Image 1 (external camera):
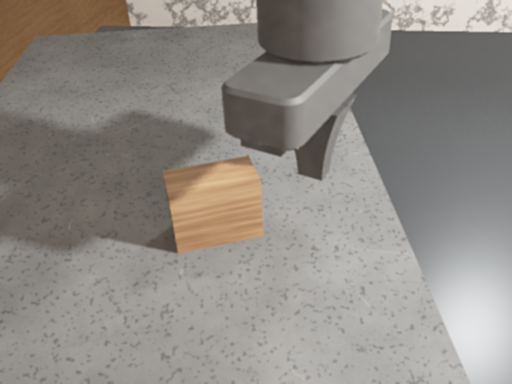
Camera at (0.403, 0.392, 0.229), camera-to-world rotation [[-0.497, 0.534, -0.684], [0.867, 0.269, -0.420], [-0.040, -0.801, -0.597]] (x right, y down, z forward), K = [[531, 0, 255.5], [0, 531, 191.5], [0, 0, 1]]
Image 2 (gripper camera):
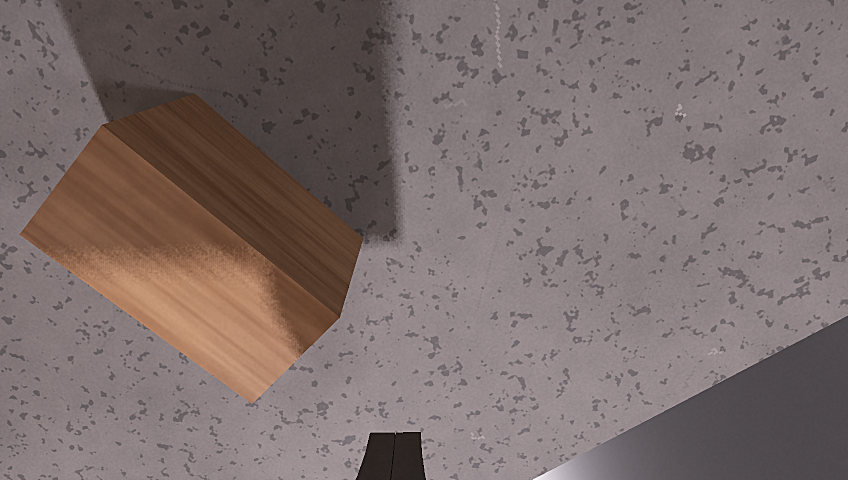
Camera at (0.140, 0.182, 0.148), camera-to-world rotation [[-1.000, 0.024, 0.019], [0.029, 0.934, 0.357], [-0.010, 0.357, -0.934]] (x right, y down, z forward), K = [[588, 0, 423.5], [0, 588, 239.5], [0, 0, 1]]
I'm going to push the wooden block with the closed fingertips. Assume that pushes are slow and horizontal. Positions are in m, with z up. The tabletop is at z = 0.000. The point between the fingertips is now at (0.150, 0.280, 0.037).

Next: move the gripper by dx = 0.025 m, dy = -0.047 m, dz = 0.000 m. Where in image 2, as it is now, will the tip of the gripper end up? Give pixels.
(266, 280)

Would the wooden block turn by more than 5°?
Yes
